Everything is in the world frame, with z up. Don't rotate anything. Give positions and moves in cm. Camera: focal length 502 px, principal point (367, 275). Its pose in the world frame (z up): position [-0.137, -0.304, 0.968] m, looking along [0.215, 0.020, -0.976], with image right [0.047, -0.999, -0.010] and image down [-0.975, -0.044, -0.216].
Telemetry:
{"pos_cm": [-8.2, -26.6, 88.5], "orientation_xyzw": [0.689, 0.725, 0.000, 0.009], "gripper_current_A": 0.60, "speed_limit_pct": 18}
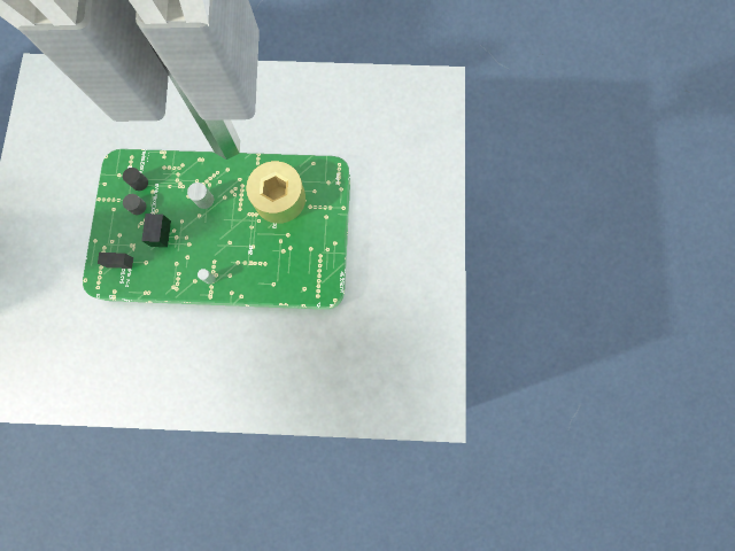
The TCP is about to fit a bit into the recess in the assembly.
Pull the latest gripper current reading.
0.60 A

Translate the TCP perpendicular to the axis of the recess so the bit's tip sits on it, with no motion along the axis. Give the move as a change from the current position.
[-0.1, -0.7, 0.0]
